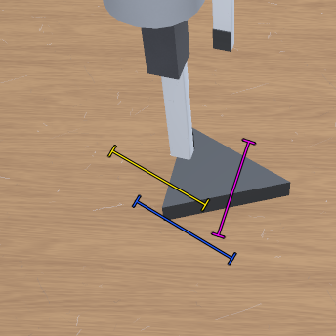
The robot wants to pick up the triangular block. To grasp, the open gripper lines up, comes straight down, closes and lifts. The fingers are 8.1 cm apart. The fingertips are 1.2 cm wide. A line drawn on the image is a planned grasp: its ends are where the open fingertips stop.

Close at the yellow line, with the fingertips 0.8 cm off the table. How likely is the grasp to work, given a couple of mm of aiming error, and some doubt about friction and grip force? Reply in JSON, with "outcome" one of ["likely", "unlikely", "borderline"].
{"outcome": "unlikely"}
